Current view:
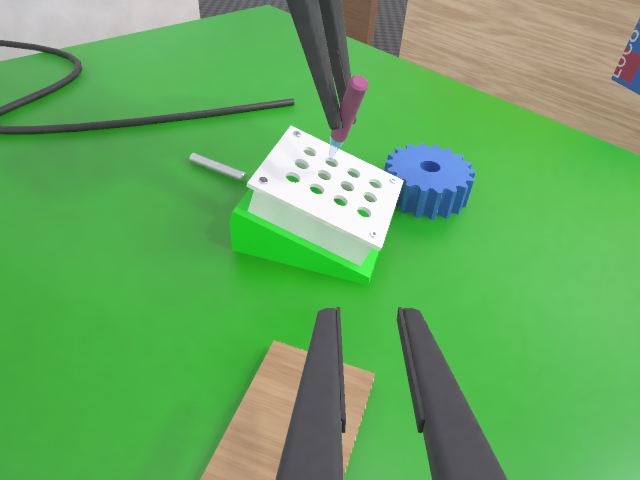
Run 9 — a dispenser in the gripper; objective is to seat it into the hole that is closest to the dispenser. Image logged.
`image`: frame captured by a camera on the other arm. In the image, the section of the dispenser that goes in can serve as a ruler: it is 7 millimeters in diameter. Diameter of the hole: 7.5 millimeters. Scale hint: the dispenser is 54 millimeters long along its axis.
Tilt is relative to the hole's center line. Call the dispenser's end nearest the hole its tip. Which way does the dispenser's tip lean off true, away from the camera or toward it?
Away
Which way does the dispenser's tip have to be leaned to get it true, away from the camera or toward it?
Toward
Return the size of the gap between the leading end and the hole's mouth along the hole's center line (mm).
12.2
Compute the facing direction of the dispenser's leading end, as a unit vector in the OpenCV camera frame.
[-0.19, 0.39, 0.90]
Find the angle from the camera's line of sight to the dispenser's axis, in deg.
35
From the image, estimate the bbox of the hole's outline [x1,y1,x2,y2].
[317, 169, 331, 180]
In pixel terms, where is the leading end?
(329, 158)
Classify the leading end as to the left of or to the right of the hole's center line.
Left
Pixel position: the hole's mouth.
(324, 175)
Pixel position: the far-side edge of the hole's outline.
(326, 170)
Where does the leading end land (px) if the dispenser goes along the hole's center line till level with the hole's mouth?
(321, 177)
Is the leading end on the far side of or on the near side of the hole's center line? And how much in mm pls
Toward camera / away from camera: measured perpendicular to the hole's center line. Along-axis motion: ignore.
2.7 mm to the near side
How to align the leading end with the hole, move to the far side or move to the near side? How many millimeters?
2.7 mm to the far side
